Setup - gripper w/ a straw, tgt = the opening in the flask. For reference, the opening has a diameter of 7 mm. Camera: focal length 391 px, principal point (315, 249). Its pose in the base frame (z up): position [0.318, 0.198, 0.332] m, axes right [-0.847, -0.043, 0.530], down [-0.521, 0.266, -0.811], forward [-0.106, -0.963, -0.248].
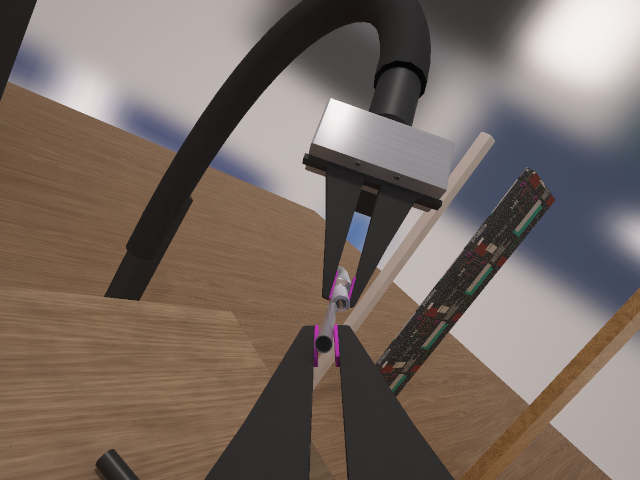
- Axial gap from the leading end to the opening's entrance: 8.8 mm
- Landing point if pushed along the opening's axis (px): (332, 303)
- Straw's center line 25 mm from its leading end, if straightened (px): (333, 318)
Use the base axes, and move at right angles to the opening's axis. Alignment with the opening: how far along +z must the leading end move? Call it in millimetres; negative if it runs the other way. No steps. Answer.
2.7
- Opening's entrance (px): (341, 303)
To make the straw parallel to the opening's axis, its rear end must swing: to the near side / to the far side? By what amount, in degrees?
10 degrees to the far side
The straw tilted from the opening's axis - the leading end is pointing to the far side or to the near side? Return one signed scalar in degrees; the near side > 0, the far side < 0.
-10
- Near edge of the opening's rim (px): (340, 298)
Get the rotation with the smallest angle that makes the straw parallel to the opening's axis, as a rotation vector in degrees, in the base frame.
[-7, -1, 7]
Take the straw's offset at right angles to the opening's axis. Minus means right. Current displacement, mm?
5.7 mm
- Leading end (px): (332, 306)
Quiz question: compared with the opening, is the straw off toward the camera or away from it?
Toward it
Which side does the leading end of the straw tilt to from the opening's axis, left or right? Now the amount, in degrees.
1 degree right
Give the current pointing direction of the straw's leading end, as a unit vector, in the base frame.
[-0.19, -0.95, -0.25]
